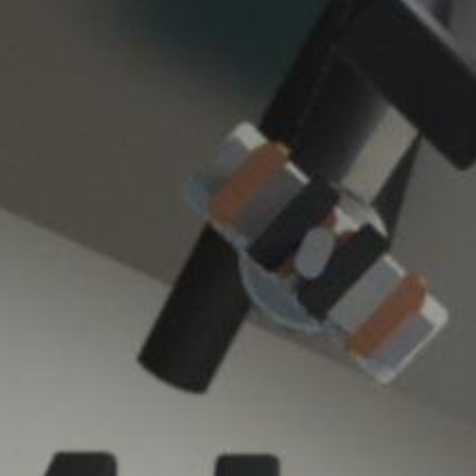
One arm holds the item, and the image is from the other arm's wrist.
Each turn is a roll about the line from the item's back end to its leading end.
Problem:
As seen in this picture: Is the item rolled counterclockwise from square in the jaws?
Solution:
yes

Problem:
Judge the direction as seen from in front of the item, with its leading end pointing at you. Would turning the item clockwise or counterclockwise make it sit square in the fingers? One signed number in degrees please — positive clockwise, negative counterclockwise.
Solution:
+20
